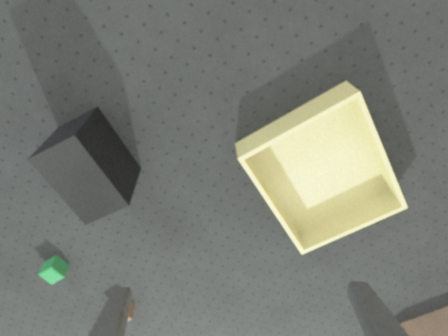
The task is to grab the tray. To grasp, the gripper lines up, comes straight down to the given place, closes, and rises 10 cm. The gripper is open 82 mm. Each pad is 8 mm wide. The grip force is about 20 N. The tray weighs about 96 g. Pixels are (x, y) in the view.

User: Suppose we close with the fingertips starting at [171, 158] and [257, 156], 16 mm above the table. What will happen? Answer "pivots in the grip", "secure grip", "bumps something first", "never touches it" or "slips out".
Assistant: secure grip
